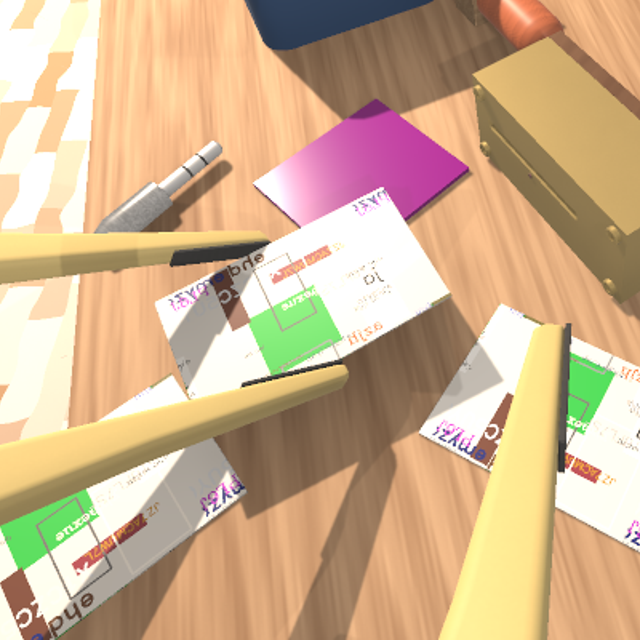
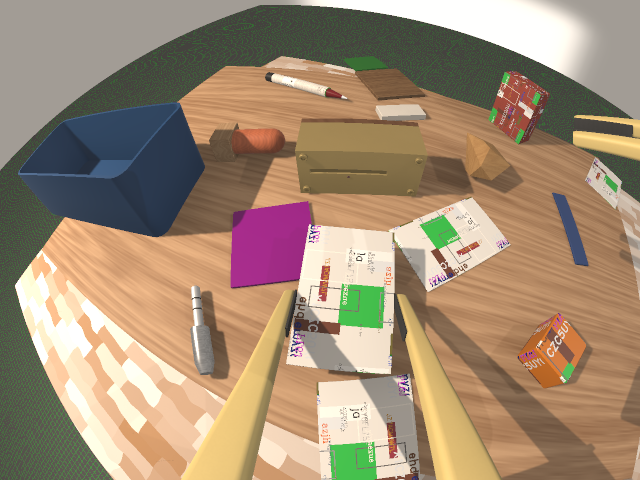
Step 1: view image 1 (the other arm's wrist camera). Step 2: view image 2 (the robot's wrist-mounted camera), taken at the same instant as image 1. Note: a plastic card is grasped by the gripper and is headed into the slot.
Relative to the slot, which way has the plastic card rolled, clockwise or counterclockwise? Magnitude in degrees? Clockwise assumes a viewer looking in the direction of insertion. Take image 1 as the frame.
1° clockwise
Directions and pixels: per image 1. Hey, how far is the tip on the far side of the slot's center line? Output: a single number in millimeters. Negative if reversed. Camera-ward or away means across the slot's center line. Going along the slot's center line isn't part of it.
-0.7
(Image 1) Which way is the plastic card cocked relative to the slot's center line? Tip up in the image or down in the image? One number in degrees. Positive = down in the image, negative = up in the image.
+1
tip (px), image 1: [415, 238]
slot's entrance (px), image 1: [530, 167]
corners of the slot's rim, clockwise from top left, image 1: [489, 120], [575, 213], [575, 218], [489, 126]
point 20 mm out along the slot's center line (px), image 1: [485, 192]
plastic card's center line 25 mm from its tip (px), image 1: [351, 273]
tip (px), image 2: [351, 228]
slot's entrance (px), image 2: [348, 171]
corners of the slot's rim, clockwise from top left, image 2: [310, 169], [386, 171], [386, 174], [310, 172]
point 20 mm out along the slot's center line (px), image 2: [348, 191]
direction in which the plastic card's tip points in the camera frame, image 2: [0.12, -0.85, 0.52]
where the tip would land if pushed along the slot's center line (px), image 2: [351, 172]
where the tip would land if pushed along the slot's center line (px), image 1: [533, 172]
